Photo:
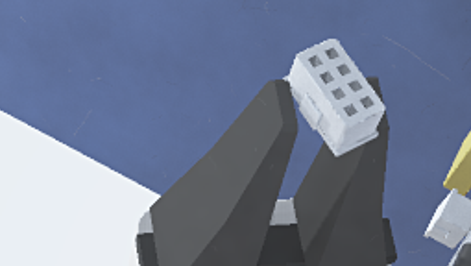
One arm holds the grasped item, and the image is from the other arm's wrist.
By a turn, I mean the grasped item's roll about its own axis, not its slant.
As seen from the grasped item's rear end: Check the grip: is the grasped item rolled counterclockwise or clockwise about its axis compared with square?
clockwise
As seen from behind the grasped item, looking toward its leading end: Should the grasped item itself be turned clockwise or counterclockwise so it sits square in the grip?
counterclockwise
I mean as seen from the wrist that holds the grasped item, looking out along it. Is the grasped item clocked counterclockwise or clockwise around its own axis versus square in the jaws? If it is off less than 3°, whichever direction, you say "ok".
clockwise
